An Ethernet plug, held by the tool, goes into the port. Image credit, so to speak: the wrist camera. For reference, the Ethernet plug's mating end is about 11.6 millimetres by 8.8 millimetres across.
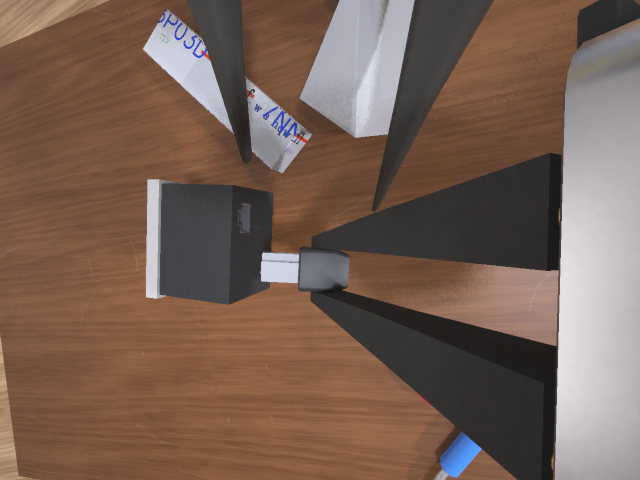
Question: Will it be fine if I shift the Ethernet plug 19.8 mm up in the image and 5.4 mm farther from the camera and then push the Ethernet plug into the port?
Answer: Not yet. Tilt the Ethernet plug's rear end 21° closer to the camera, pivoting on its tip. Roll it 3° counterclockwise, as seen from its rear end. Then make that move, and guide it straight in.
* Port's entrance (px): (245, 218)
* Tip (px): (262, 266)
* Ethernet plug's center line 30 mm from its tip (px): (335, 269)
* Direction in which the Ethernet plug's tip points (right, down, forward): [-1.00, -0.05, -0.05]
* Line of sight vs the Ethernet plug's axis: 84°
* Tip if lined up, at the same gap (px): (272, 219)
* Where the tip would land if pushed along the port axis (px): (235, 263)
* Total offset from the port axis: 20.5 mm
